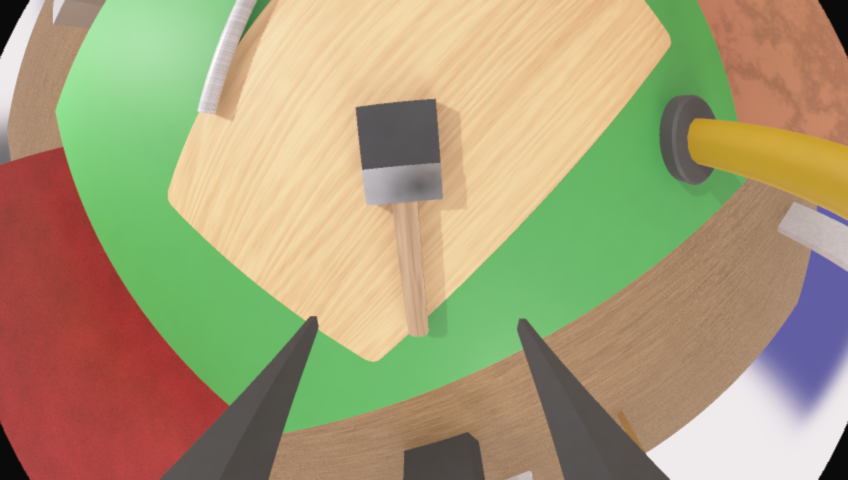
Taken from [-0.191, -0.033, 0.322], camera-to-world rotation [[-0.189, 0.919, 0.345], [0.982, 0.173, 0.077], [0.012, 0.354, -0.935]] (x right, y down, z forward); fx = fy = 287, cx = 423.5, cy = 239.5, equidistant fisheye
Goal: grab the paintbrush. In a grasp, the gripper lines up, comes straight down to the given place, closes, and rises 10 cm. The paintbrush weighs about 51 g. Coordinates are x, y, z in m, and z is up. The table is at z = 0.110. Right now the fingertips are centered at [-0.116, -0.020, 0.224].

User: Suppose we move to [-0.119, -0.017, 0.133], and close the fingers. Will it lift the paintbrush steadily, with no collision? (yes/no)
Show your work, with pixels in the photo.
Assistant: Open fingertips: [362, 242] and [486, 243]
Their height above the table: 0.023 m
Way in: clear.
Between the pads: nothing. They close 0.011 m short of it.
Answer: no

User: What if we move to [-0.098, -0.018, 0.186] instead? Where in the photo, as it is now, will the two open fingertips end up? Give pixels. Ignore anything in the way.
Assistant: [341, 306] and [493, 308]

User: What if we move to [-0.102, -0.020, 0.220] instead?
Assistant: [320, 338] and [505, 341]

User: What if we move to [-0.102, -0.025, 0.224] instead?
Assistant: [308, 341] and [498, 345]

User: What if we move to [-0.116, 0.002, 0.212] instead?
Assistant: [371, 316] and [551, 313]

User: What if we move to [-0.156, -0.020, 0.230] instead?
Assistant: [315, 242] and [555, 245]

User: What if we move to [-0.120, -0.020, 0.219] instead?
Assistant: [321, 307] and [518, 309]

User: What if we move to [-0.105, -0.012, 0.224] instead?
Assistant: [336, 342] and [526, 342]

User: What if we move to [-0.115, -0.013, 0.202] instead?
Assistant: [344, 300] and [517, 301]
